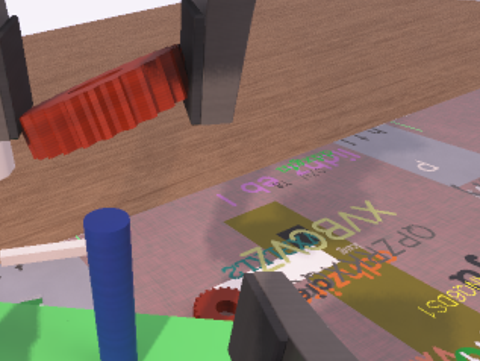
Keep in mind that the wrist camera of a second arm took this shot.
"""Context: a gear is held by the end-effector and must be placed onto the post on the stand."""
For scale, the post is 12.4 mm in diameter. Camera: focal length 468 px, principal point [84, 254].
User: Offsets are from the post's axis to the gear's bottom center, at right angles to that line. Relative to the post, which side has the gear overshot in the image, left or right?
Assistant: Right
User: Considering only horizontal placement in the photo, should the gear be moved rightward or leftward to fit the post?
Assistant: It should be moved leftward.
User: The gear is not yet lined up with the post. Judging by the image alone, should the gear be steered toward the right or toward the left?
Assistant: Toward the left
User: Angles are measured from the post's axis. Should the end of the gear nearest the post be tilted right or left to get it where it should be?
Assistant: left
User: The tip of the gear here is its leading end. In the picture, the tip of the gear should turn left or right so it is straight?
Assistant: left
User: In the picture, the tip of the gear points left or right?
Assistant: right
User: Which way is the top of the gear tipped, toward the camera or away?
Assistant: away
